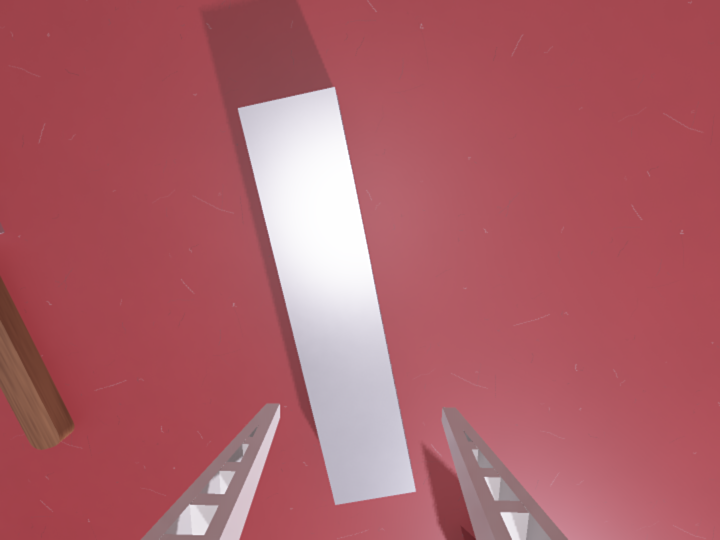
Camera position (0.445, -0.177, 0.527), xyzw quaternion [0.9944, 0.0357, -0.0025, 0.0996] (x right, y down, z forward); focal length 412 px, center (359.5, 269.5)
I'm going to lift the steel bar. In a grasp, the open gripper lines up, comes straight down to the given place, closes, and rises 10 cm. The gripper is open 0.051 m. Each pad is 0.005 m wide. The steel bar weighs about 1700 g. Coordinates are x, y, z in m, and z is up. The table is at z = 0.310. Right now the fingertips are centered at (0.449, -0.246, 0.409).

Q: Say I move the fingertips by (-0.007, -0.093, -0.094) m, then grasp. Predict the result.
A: A finger hits the steel bar on the way in.
